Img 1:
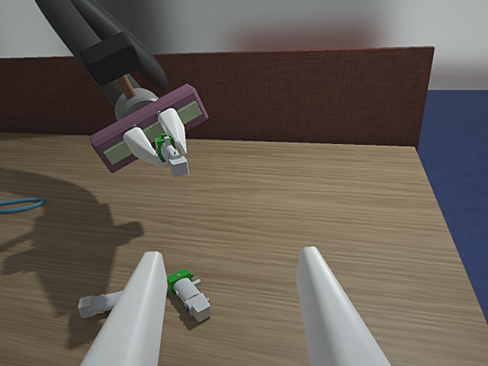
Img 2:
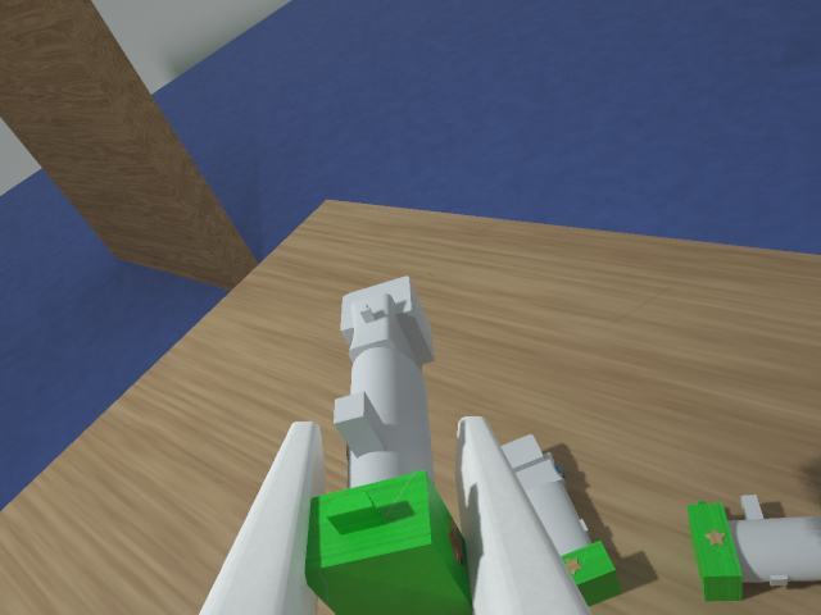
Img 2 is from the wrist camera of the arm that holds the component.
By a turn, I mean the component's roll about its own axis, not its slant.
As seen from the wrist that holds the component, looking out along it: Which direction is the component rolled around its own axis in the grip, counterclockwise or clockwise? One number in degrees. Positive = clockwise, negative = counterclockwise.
-19
